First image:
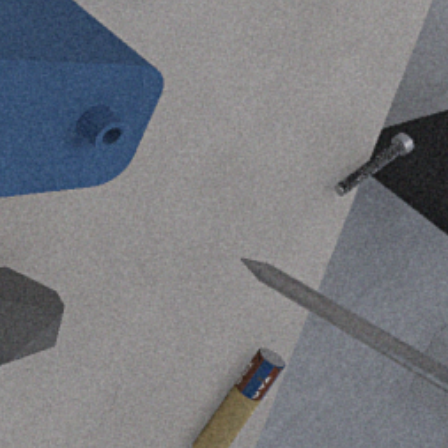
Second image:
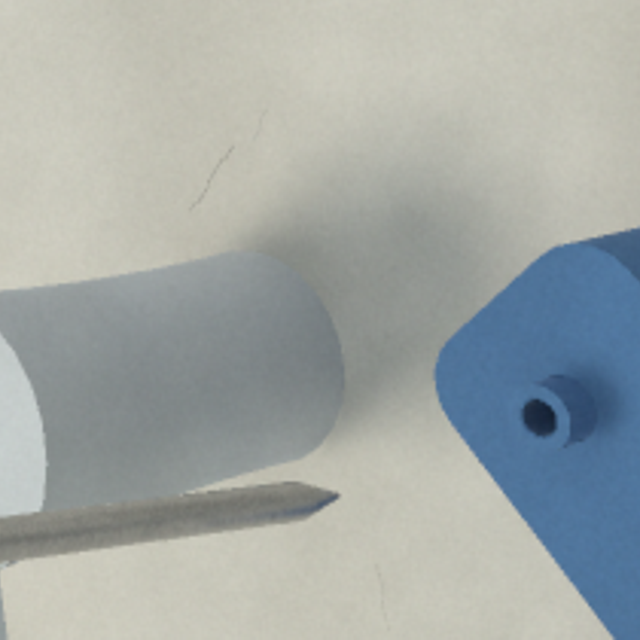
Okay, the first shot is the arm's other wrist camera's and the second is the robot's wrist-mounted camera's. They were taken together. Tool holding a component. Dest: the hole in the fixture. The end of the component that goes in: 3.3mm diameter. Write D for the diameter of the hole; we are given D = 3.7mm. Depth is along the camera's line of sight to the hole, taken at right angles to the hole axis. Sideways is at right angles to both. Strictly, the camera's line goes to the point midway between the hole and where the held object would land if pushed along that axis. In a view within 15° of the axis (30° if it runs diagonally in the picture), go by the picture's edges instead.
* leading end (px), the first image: (241,258)
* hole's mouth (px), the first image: (112,137)
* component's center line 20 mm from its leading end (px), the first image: (340,316)
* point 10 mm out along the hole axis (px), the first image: (144,166)
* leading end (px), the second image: (337,495)
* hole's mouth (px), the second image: (538,418)
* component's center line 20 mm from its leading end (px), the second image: (163,518)
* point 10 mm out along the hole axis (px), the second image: (490,436)
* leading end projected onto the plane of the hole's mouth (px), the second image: (543,420)
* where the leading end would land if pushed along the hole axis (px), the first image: (109,138)

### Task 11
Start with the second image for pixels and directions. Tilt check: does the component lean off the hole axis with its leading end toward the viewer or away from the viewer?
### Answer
toward

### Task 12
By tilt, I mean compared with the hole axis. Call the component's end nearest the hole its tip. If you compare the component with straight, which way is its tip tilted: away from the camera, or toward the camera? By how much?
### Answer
Toward the camera, 8 degrees

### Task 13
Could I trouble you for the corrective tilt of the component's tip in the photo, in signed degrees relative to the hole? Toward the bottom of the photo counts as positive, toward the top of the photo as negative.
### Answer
-8°

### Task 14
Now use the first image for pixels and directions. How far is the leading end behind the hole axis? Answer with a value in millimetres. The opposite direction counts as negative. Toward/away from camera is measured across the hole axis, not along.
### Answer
-0.1
